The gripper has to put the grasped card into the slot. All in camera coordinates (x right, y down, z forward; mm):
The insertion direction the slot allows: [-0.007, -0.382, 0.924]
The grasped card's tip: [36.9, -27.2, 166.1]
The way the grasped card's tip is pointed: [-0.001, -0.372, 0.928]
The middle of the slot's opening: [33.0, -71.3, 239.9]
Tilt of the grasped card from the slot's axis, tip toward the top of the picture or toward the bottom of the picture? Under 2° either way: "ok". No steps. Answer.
ok
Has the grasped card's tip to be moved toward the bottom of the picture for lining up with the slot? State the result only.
No
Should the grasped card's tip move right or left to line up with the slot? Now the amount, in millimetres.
Left, 3.2 mm
